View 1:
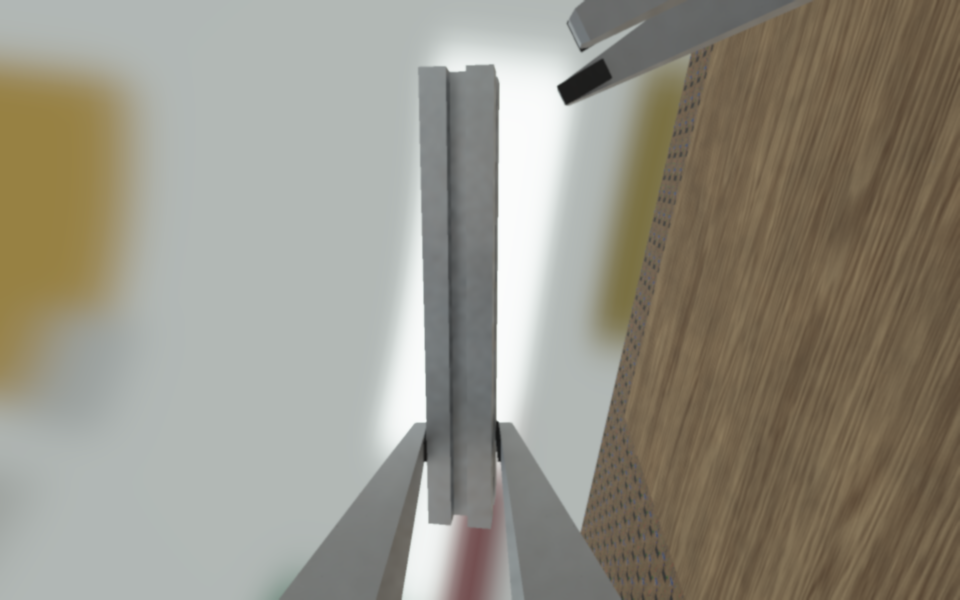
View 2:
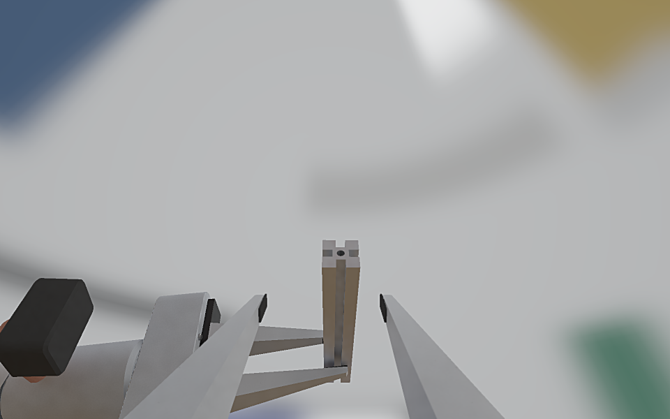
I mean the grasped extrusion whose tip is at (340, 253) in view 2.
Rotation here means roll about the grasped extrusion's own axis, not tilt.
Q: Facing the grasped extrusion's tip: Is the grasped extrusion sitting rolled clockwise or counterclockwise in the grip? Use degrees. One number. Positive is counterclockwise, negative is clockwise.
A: -7.2
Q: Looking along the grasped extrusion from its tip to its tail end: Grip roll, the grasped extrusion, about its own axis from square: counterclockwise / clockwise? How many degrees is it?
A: Clockwise, 7.2°
